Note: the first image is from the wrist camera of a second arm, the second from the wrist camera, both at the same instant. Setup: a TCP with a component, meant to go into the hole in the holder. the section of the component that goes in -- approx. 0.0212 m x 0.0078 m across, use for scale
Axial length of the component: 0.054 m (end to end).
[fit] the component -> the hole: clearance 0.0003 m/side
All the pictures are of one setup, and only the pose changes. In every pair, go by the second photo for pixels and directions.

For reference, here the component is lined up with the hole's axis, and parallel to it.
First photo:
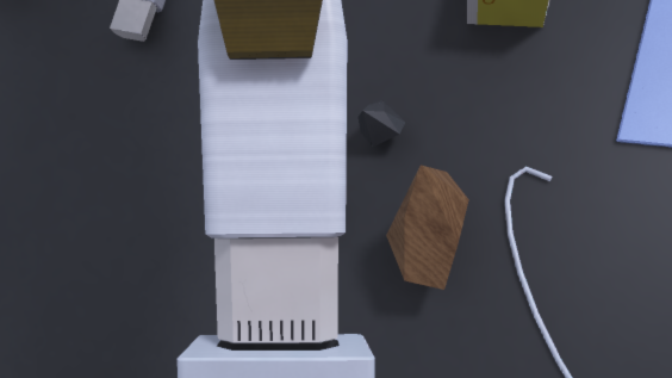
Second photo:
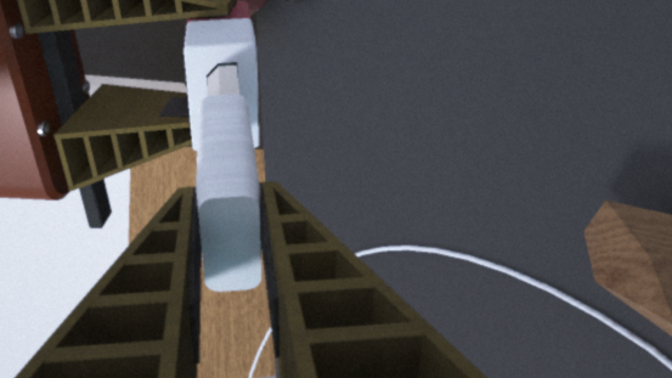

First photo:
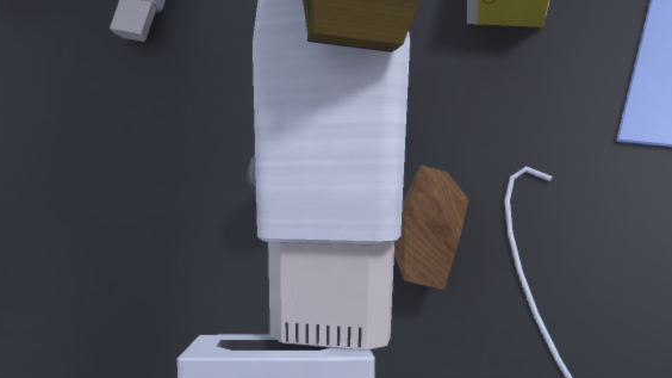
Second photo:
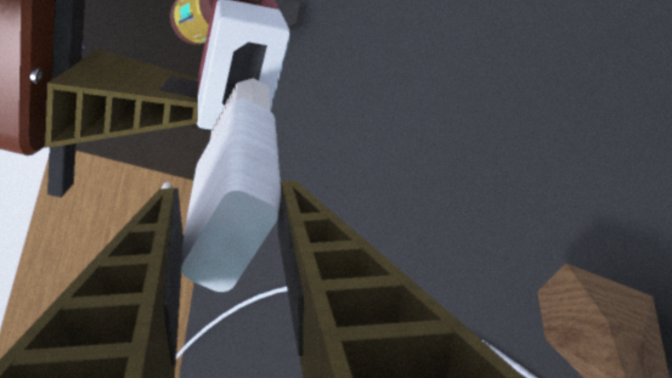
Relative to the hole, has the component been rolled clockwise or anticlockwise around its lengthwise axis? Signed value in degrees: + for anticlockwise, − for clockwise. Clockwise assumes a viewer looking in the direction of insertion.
-15.2

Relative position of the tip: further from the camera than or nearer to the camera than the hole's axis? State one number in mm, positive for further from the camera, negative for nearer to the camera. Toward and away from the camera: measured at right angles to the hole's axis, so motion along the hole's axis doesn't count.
8.5

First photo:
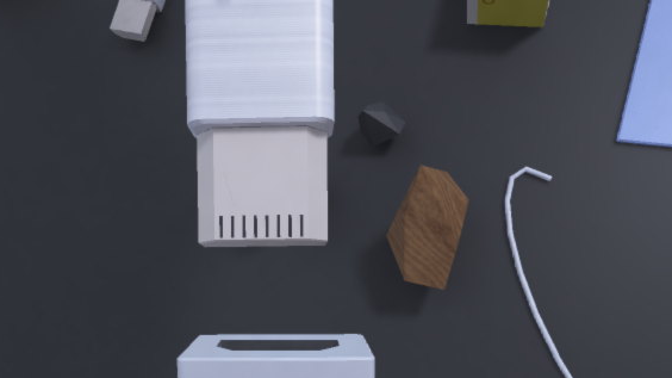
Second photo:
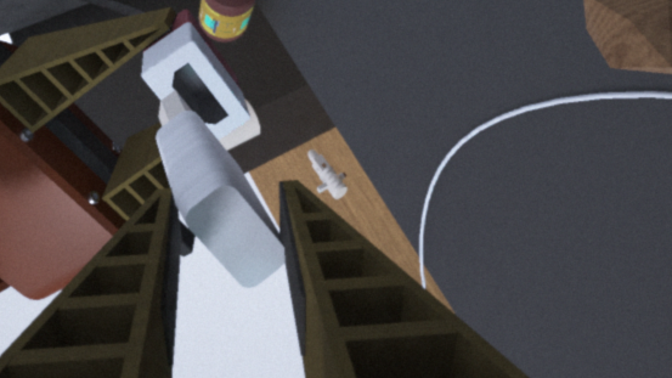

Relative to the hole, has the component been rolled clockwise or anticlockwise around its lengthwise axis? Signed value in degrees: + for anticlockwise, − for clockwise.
0.2

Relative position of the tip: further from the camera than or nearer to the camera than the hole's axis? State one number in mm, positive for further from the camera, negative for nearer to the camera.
0.1

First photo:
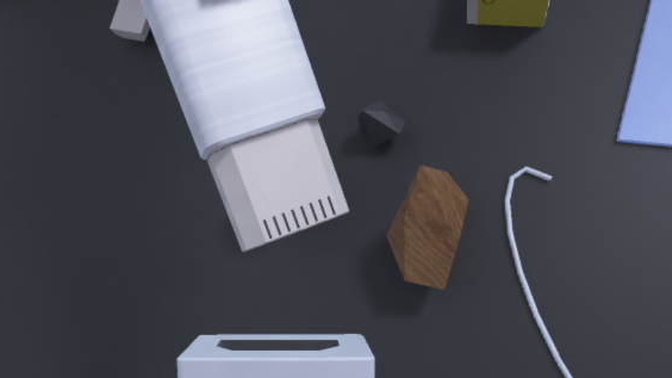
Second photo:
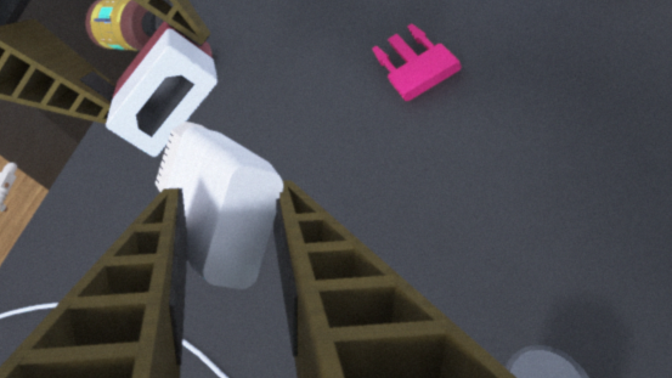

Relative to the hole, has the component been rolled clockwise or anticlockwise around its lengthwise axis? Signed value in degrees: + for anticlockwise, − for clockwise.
17.8

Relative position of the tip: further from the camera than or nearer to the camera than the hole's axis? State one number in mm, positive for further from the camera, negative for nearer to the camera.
7.8

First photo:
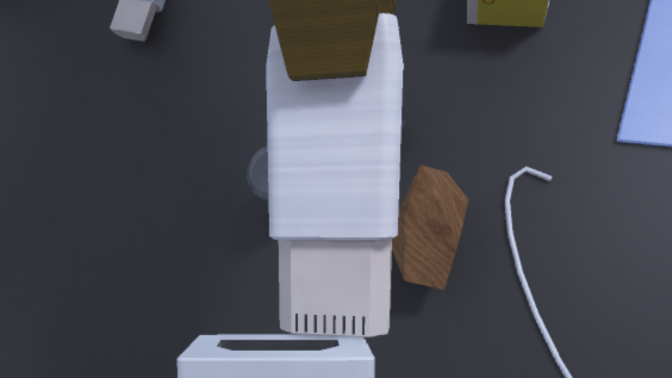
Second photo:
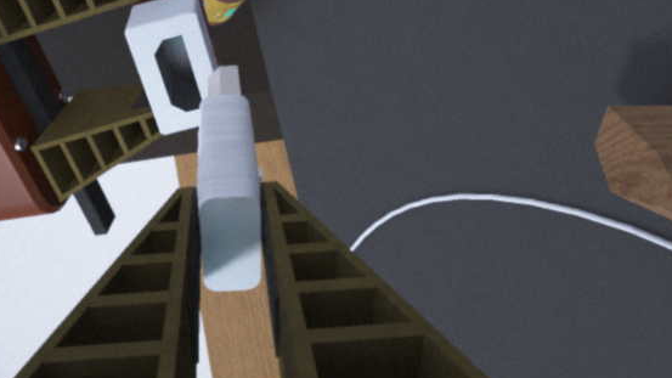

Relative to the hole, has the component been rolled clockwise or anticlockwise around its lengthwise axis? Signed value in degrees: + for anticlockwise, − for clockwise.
-12.8

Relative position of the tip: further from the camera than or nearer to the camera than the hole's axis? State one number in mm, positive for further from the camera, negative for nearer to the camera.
7.8

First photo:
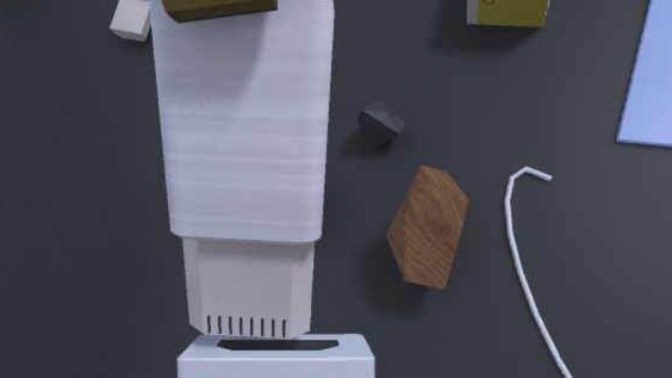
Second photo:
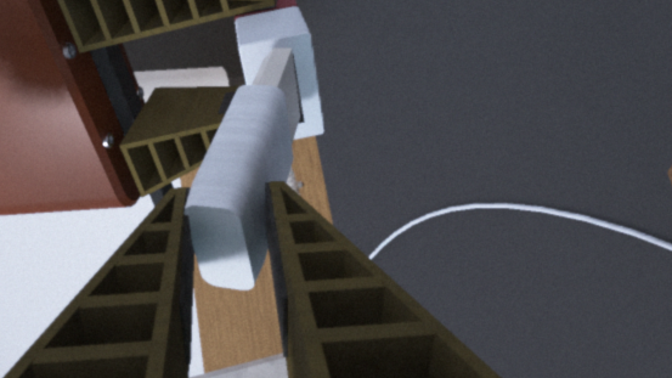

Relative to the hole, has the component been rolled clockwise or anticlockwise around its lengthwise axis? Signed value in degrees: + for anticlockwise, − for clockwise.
-2.5

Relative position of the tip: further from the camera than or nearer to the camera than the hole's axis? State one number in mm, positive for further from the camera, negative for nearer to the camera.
-4.9
